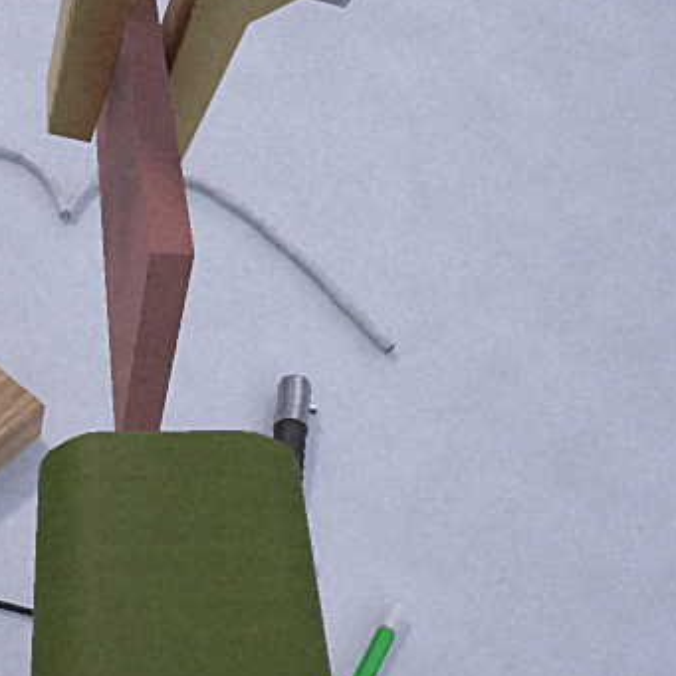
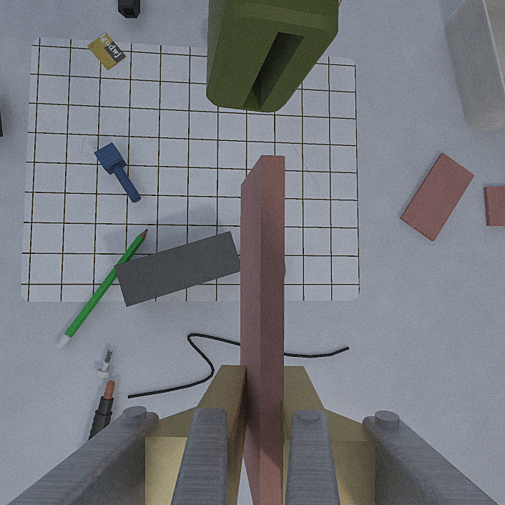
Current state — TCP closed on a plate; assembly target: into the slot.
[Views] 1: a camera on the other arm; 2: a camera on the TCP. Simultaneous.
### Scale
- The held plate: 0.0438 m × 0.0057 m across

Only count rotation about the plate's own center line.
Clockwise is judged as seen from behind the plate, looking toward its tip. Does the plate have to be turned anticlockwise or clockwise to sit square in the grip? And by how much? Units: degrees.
Anticlockwise, 10°
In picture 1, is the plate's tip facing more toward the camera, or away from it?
Toward
